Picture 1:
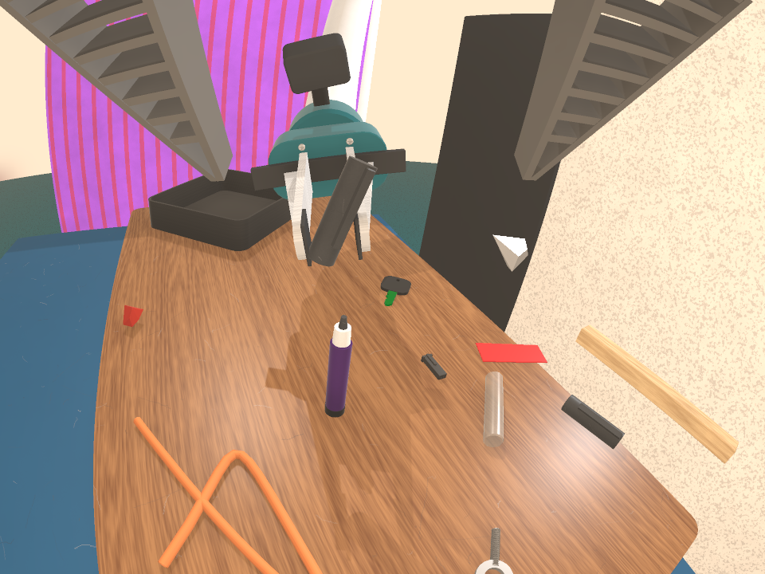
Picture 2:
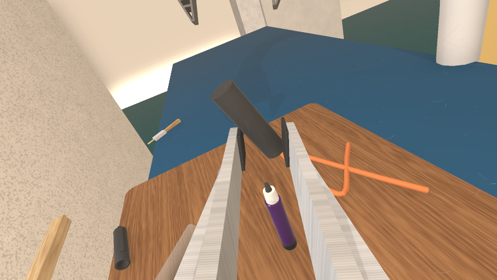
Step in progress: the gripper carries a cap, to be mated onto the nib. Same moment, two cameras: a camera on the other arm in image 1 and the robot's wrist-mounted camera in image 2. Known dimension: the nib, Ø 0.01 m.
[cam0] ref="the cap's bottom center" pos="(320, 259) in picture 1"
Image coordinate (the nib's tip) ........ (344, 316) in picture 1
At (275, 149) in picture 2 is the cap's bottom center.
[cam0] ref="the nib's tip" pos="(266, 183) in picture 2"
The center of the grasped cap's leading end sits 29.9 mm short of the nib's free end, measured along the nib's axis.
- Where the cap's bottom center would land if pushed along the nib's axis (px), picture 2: (286, 183)
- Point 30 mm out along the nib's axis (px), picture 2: (253, 150)
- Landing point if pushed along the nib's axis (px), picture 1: (316, 310)
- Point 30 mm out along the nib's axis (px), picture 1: (349, 265)
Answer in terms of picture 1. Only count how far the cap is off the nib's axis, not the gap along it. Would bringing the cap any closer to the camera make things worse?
No
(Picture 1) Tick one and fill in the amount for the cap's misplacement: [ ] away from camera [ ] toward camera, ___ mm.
Away from camera, 4 mm
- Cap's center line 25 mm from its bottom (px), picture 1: (340, 213)
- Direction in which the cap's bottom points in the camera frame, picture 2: [0.59, 0.61, 0.53]
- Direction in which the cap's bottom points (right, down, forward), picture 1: [-0.42, 0.85, 0.33]
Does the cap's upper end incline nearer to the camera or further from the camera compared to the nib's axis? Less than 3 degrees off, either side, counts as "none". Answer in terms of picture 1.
Further
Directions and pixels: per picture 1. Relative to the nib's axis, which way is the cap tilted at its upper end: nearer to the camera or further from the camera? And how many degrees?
8.0 degrees further
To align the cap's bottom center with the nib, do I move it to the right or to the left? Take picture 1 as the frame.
Right
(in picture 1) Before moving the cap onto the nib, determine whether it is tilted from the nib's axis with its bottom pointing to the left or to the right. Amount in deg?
17.4 degrees left
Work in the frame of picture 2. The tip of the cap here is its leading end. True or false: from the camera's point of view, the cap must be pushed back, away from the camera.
True
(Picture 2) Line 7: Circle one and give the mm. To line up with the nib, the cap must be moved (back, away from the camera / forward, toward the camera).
Back, away from the camera, 7 mm
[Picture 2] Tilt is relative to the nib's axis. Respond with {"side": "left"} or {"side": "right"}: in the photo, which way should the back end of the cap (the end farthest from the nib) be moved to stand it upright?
{"side": "right"}
